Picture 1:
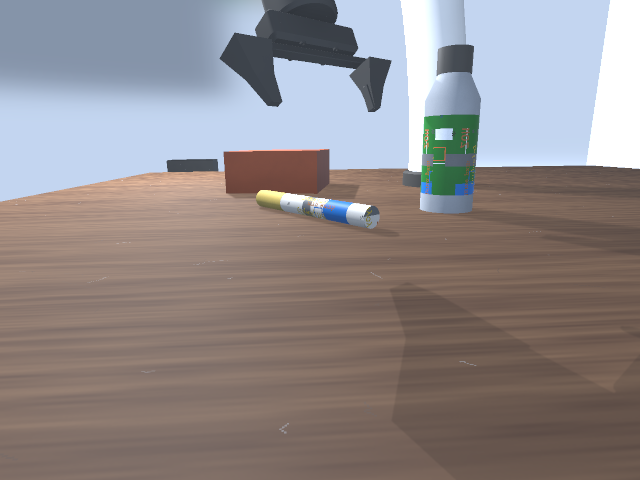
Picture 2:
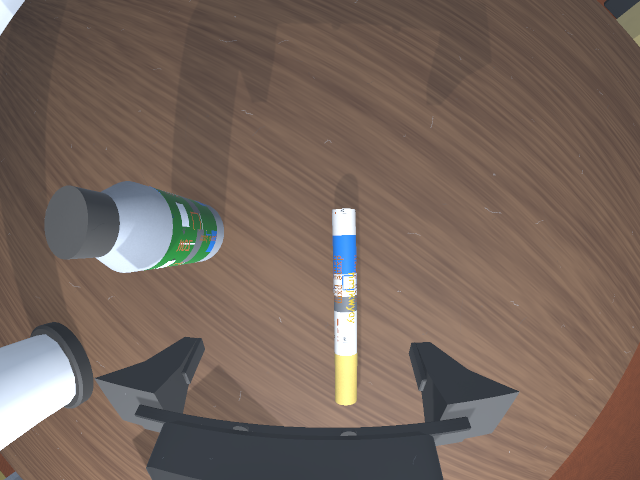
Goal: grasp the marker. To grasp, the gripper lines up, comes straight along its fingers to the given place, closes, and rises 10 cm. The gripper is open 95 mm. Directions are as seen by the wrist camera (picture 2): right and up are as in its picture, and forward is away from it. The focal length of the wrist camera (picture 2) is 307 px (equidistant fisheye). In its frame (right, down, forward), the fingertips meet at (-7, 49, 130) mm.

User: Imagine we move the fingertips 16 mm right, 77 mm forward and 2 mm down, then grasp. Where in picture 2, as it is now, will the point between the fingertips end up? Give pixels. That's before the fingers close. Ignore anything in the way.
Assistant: (333, 312)

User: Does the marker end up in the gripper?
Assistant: Yes
